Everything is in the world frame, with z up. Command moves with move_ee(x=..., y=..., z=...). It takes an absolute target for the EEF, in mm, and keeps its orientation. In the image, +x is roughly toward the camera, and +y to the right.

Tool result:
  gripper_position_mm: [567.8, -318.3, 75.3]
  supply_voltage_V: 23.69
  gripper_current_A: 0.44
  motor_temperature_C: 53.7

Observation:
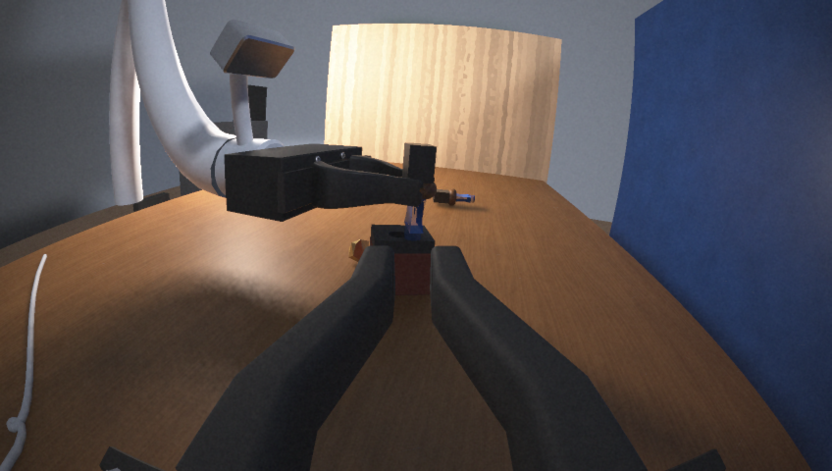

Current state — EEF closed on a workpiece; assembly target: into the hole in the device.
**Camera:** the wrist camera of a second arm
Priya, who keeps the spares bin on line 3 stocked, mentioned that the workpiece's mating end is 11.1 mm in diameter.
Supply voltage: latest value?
23.69 V
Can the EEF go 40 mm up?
move_ee(x=567.8, y=-318.3, z=115.3)
